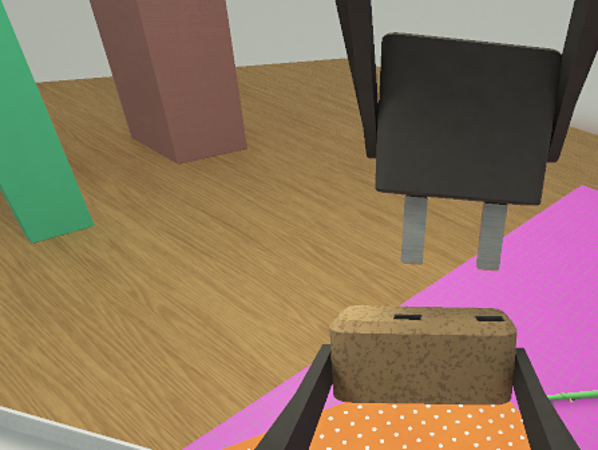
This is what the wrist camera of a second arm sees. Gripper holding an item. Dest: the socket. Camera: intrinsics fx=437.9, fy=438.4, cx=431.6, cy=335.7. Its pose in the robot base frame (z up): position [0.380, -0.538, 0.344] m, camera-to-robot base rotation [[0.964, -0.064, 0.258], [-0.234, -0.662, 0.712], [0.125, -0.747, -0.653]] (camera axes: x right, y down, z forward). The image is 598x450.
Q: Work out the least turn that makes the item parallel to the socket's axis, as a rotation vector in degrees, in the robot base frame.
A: [0, -4, 2]
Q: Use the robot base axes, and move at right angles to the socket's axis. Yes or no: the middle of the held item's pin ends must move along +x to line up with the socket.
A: No
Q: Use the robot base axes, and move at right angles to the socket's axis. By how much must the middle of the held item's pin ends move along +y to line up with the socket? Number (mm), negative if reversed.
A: -12.0
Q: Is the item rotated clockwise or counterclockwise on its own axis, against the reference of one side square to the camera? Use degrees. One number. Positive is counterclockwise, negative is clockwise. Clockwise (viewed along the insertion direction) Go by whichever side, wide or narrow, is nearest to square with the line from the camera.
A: +4
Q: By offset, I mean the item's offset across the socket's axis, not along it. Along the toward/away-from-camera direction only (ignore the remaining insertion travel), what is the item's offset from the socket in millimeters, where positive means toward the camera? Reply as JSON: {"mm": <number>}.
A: {"mm": -13.7}
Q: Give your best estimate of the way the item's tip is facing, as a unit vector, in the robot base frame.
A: [-0.07, -0.41, -0.91]
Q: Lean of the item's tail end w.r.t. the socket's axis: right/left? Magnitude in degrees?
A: Right, 4 degrees
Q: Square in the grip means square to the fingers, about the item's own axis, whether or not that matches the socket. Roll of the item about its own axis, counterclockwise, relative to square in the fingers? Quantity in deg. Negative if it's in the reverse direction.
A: 0
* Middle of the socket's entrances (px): (448, 317)
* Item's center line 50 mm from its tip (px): (468, 72)
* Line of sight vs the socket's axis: 74 degrees
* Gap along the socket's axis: 11.5 mm
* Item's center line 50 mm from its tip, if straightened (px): (455, 70)
